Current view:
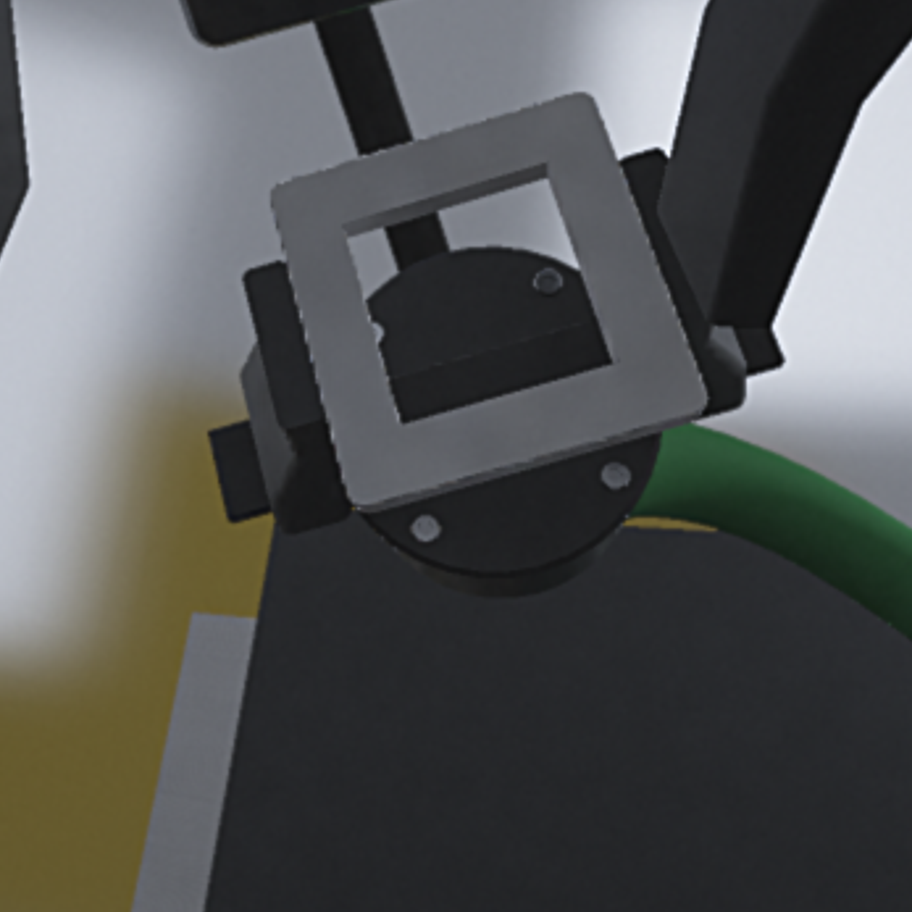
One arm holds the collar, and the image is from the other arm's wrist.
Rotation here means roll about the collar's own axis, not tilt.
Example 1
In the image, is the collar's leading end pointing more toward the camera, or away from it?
toward
